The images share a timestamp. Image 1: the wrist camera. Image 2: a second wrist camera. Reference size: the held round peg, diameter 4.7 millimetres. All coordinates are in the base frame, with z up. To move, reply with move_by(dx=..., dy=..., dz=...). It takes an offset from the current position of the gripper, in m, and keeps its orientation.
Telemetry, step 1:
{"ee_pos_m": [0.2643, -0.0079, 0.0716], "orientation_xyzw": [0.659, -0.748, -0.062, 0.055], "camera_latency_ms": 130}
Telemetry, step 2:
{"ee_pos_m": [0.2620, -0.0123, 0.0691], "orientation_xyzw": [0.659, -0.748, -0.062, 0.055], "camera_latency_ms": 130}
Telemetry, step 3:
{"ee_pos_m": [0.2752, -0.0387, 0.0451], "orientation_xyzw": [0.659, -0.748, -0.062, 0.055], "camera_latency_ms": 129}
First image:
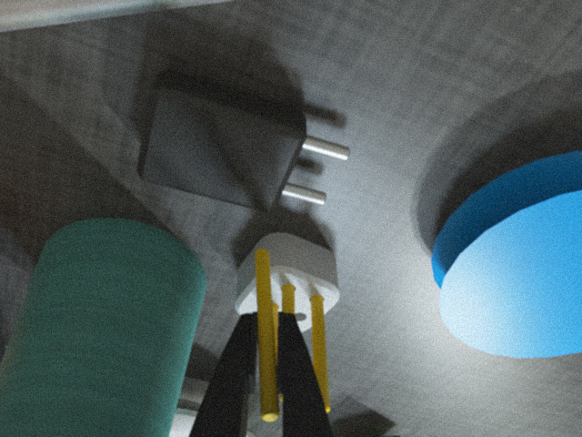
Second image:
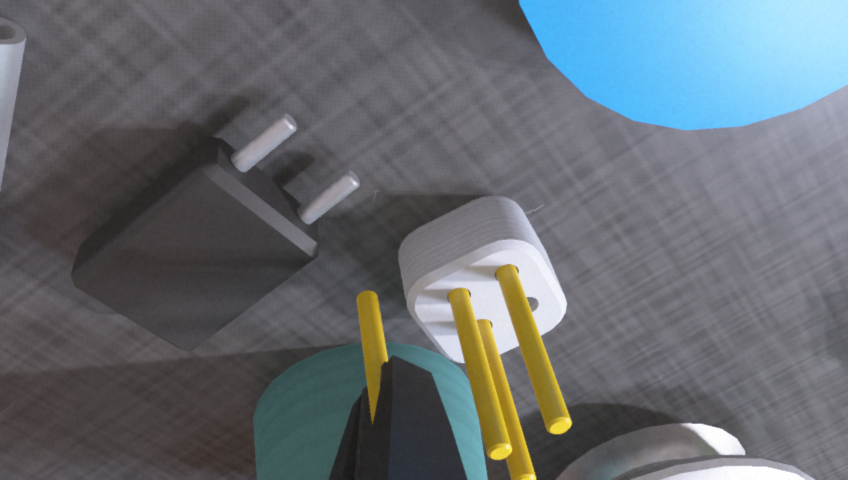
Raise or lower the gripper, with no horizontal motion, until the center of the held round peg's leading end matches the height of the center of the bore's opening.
move_by(dx=0.0000, dy=0.0000, dz=-0.0003)

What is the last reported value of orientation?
[0.659, -0.748, -0.062, 0.055]

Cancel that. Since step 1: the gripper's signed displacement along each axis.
[0.0109, -0.0308, -0.0265]
